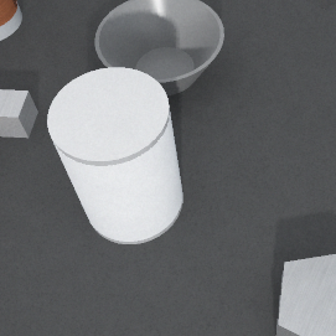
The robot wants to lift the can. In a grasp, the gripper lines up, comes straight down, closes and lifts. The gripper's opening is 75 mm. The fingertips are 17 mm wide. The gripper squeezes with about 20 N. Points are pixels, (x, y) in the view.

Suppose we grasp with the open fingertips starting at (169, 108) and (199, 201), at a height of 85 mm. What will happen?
A finger hits the can on the way in.
